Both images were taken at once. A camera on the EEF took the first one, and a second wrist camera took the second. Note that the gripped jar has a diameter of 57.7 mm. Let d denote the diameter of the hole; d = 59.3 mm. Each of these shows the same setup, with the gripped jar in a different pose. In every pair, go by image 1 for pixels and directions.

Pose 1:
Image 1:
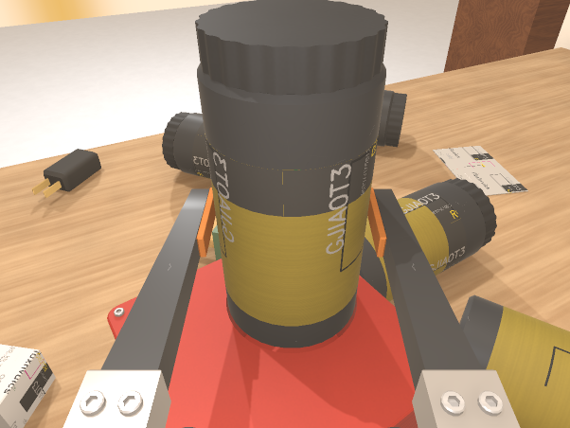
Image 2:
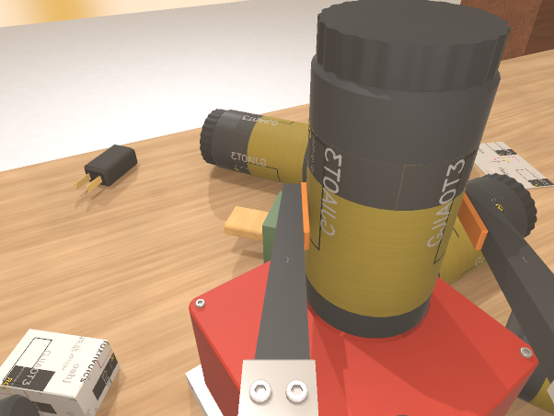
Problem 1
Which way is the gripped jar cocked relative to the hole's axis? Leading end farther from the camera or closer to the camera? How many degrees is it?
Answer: 0.1° farther
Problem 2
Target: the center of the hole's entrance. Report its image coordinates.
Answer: [291, 295]
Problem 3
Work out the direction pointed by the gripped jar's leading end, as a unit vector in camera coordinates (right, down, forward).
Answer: [0.00, 0.80, 0.60]

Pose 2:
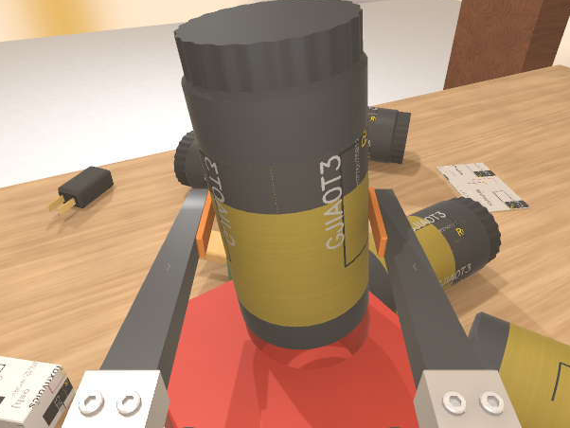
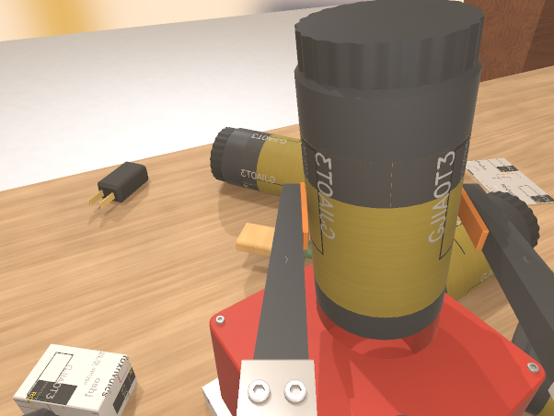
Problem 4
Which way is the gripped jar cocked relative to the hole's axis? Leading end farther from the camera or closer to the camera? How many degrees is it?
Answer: 0.3° farther
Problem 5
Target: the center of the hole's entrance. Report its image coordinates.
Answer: [307, 313]
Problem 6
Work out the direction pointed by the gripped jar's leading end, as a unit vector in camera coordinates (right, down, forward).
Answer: [0.11, 0.82, 0.57]

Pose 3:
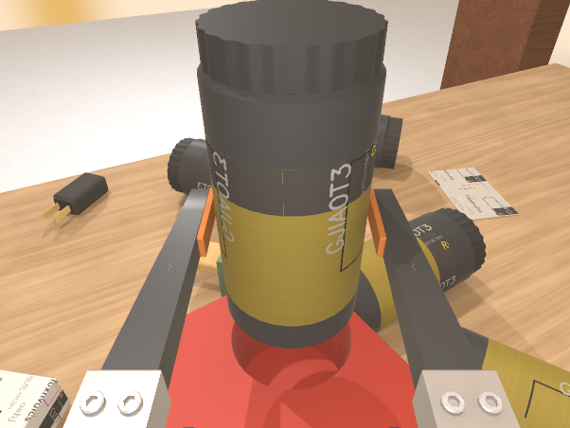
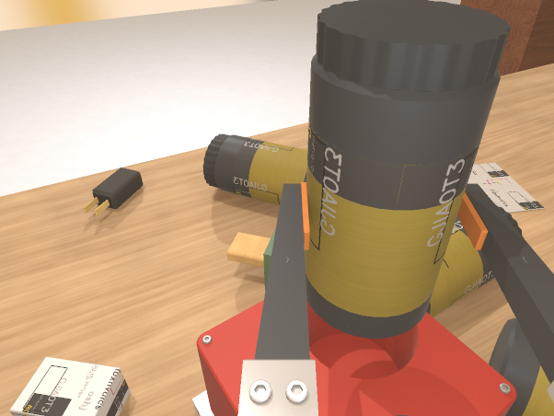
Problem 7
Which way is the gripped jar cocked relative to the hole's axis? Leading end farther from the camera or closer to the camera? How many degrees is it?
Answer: 0.0°
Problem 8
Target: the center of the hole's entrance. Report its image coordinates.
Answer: [291, 333]
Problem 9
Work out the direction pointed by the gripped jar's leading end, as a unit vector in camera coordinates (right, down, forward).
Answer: [0.00, 0.80, 0.59]
